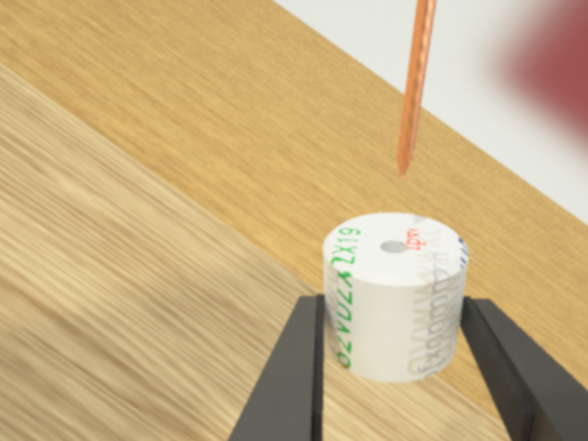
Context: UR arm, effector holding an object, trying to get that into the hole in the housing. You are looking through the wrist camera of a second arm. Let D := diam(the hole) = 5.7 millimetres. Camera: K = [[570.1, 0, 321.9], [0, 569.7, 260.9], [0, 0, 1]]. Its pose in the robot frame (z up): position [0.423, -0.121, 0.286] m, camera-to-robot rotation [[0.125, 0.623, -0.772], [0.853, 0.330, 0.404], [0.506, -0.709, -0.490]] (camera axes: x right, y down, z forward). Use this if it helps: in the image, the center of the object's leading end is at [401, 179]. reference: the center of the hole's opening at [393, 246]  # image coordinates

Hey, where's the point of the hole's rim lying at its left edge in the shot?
[380, 246]

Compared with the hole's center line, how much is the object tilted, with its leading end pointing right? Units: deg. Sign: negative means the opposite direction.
-4

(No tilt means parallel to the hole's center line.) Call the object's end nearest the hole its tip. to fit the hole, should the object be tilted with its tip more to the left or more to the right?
right

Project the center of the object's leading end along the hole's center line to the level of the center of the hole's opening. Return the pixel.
[396, 250]

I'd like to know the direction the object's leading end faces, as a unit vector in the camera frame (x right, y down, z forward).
[-0.04, 0.80, 0.59]

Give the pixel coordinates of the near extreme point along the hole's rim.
[393, 253]

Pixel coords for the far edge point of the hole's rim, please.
[394, 240]

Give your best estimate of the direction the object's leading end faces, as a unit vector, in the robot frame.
[0.04, 0.47, -0.88]

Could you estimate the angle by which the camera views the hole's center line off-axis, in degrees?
61

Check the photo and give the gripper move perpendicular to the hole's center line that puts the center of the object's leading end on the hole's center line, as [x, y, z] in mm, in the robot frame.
[-1.7, -0.1, -0.3]

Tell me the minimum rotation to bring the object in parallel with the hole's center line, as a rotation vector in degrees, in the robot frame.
[2, -6, -3]

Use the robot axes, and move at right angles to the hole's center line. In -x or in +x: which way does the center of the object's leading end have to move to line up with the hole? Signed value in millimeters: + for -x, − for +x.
+1.7

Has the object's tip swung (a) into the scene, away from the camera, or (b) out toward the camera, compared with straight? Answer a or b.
a

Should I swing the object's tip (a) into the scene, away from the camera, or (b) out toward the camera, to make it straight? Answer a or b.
b

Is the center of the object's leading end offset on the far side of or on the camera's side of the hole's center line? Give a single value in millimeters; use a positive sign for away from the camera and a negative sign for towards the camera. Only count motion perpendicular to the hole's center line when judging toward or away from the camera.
-1.6

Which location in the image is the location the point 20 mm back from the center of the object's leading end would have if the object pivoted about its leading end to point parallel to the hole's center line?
[408, 70]

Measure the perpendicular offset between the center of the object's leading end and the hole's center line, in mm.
1.7
